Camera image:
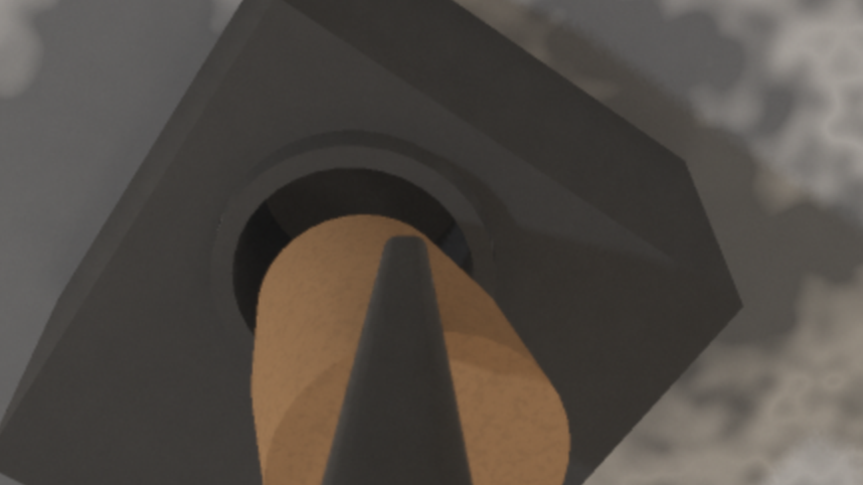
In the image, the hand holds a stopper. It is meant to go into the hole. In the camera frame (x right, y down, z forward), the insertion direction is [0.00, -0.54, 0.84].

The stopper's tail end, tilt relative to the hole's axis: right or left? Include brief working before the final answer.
Leading end at [356, 306]
10 mm back along its center line: [370, 341]
If it were straight, that would be at [353, 341]
The difference has a component of 16.8 px right
At about 7.68 px/mm, that's 16.8 / 7.68 = 2.2 mm
Its tail end leans asin(2.2 / 10) = 13° that way, so its leading end points left
Answer: right
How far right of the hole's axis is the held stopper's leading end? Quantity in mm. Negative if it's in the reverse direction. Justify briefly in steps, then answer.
Leading end at [356, 306], hole at [353, 281]
Gap along the axis ≈ 9.7 mm
Pushed straight in, it lands at [359, 274]
Its miss has a component of 5.1 px right
Scale that way ≈ 7.06 px/mm
Offset = 5.1 / 7.06 = 0.7 mm
Answer: +0.7
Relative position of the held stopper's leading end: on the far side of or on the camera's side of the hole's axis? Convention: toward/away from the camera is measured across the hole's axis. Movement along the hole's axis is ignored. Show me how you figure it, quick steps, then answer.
Leading end at [356, 306], hole at [353, 281]
Gap along the axis ≈ 9.7 mm
Pushed straight in, it lands at [359, 274]
Its miss has a component of 7.5 px towards the camera
Scale that way ≈ 6.34 px/mm
Offset = 7.5 / 6.34 = 1.2 mm
Answer: camera's side
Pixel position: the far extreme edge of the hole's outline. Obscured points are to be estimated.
[344, 384]
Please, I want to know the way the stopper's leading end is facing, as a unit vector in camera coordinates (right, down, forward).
[-0.21, -0.53, 0.82]
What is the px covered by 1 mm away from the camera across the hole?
6.3
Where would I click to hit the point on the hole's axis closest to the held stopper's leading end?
[350, 313]
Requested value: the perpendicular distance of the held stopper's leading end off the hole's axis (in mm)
1.4
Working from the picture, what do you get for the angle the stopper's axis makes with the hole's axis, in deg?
13
